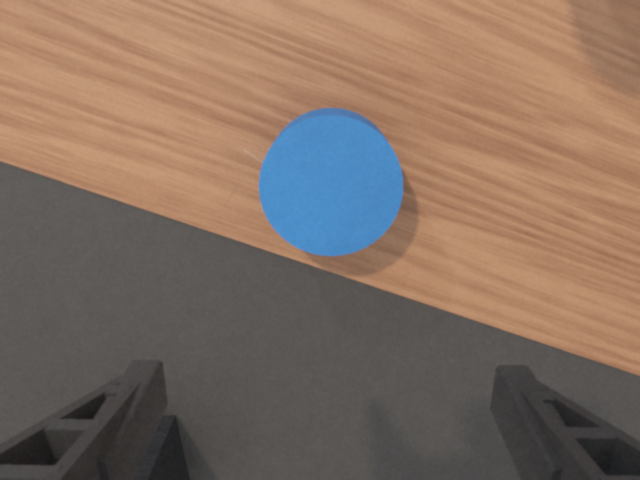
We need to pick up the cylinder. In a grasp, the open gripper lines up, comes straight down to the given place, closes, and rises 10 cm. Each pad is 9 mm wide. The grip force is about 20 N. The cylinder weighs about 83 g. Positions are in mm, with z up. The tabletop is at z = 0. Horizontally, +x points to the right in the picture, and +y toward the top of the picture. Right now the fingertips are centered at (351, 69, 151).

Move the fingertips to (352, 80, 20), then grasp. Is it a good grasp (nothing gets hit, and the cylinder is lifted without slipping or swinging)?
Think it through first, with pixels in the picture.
Open fingertips: (254, 184) and (411, 185)
Their height above the table: 20 mm
Way in: clear.
The fingers overlap it by 10 mm from their tips.
Width at the pads: 62 mm
Once gripped, the pads press on it head-on.
Weight: about 83 g
Center of mass: (330, 181), 1 mm horizontally from the middle of where it's gripped
The pads can hold that.
Answer: Yes.

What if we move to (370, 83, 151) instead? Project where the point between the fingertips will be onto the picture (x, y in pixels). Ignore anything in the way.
(422, 330)

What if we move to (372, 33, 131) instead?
(403, 447)

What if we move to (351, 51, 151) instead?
(327, 451)
